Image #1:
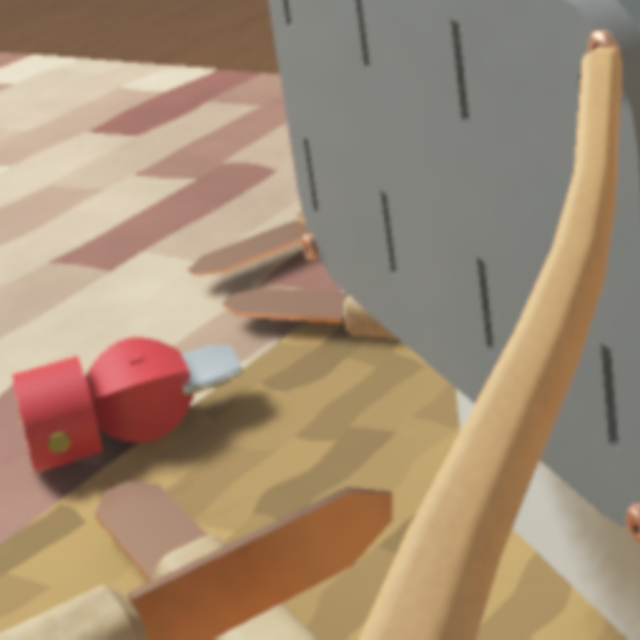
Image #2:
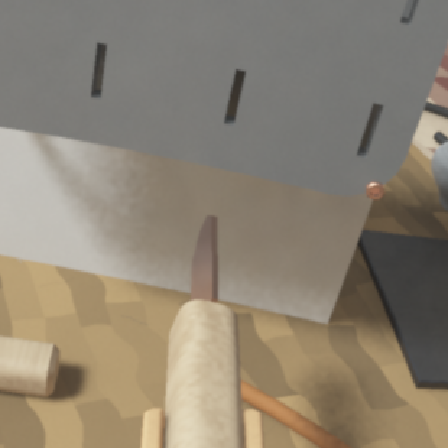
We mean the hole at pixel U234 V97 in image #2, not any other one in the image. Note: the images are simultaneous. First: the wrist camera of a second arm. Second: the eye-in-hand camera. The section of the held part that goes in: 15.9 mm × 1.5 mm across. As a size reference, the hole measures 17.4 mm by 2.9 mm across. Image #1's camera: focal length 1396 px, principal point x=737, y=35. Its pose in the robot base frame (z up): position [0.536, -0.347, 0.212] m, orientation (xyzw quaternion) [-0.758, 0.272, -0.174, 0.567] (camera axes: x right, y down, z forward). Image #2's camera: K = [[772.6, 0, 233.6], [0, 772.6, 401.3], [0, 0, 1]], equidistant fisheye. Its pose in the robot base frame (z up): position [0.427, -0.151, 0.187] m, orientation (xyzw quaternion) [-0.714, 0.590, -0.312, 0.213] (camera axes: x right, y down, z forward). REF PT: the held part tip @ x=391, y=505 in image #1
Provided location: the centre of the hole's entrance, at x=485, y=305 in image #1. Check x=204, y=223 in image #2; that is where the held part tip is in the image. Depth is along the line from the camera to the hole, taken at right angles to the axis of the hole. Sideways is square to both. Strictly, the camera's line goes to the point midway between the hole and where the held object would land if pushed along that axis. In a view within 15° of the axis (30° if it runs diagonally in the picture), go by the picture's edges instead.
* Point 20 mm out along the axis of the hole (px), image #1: x=377, y=345
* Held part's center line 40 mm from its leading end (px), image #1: x=159, y=622
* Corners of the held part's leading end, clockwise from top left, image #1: x=390, y=490, x=392, y=493, x=392, y=520, x=390, y=517
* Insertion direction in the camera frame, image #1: [0.79, -0.22, 0.58]
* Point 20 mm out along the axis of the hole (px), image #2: x=226, y=127
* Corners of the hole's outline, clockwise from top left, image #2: x=235, y=69, x=246, y=71, x=233, y=125, x=223, y=123
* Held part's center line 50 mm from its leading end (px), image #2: x=203, y=340
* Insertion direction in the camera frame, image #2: [0.10, -0.71, 0.70]
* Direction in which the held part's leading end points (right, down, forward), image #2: [-0.02, -0.71, 0.70]
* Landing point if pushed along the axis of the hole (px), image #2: x=213, y=186
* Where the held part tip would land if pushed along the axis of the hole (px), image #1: x=501, y=456
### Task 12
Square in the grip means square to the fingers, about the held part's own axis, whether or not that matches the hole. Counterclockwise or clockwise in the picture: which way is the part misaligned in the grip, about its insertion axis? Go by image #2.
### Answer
clockwise
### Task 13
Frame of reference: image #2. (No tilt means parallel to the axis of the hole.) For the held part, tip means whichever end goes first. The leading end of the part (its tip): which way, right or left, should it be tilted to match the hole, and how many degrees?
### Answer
Right, 7°
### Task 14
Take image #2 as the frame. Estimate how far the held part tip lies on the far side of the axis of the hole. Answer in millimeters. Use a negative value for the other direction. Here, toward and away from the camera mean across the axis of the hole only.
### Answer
30
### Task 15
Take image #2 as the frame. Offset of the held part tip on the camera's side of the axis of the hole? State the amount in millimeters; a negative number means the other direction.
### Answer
-30
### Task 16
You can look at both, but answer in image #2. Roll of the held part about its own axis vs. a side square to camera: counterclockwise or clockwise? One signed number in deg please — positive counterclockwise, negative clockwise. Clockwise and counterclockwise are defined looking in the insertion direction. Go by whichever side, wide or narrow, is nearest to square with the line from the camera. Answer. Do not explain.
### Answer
-19
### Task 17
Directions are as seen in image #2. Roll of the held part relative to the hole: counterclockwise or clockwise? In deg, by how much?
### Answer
Clockwise, 10 deg
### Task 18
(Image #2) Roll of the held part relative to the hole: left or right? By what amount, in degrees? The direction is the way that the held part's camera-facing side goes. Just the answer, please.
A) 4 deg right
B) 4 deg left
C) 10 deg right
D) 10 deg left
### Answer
C
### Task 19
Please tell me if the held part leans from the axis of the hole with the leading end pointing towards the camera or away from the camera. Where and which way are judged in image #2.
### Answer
Away
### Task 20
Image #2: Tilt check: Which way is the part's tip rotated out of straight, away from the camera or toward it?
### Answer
The tip is rotated 2° away from the camera.
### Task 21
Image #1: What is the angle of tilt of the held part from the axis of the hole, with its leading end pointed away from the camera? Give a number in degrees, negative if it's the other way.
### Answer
7
